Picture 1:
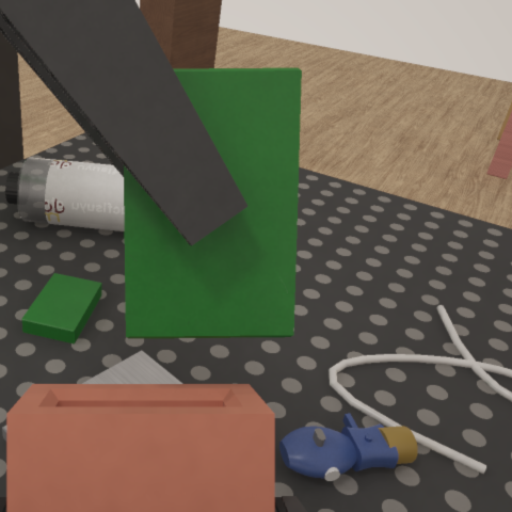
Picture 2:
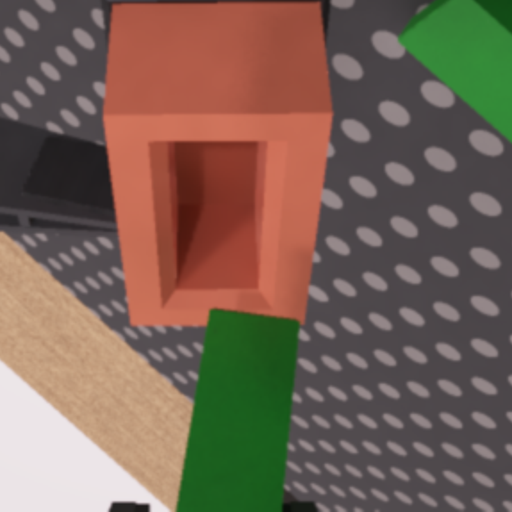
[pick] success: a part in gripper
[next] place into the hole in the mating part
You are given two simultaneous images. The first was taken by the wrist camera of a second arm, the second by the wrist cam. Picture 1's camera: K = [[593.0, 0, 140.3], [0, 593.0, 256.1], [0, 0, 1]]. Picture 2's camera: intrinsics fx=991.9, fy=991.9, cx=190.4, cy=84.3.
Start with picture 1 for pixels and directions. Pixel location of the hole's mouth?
[140, 397]
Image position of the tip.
[206, 331]
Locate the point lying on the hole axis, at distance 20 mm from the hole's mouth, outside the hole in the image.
[140, 296]
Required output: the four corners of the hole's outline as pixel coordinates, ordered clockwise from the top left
[58, 390], [222, 390], [231, 404], [50, 404]
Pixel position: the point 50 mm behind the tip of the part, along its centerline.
[208, 79]
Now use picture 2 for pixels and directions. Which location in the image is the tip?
[251, 375]
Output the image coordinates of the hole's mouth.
[217, 234]
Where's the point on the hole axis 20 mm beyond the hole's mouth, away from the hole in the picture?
[219, 384]
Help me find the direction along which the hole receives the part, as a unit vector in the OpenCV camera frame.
[0.01, -0.75, 0.67]
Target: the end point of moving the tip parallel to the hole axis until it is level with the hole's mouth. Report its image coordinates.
[248, 289]
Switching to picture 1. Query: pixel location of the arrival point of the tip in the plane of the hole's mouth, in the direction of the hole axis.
[206, 392]
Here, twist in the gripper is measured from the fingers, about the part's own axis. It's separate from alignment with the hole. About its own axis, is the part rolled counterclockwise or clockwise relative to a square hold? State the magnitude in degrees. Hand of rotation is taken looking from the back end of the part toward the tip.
0°
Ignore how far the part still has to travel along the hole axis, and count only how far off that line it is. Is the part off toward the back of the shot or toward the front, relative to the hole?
Toward the back
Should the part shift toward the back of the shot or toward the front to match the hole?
Toward the front
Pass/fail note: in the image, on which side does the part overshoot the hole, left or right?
Right
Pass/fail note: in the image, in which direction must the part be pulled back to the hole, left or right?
Left
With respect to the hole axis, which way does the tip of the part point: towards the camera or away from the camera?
away
